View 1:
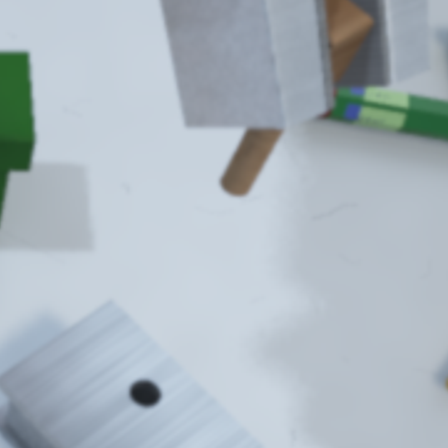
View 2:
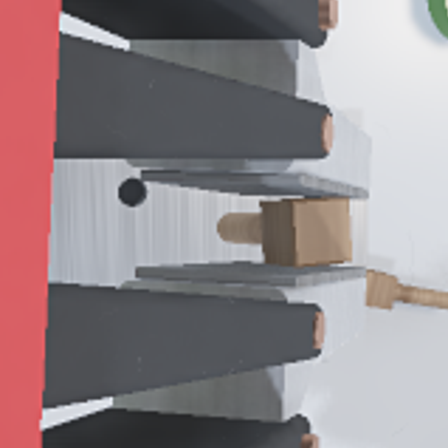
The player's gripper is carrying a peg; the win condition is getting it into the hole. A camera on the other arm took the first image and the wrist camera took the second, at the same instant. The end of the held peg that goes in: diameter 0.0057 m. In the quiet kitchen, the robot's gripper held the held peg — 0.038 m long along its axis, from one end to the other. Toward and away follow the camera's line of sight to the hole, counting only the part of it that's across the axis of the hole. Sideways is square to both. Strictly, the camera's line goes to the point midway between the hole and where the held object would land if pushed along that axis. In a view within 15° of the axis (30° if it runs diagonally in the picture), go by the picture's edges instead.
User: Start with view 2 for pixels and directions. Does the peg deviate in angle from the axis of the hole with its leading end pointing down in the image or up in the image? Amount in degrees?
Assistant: Down, 7°

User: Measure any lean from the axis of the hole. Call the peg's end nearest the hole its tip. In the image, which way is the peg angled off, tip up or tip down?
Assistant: Tip down

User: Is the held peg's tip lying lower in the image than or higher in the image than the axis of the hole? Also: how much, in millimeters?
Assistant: Higher, 0.7 mm
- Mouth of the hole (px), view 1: [145, 393]
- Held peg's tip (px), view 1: [234, 185]
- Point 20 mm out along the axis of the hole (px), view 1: [165, 345]
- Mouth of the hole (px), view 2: [132, 192]
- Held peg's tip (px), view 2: [231, 227]
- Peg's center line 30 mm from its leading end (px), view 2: [300, 230]
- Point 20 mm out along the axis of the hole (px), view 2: [155, 201]
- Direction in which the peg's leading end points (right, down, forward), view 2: [-0.50, -0.01, 0.87]
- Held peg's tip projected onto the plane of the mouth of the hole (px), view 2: [130, 188]
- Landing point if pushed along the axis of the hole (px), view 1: [146, 389]
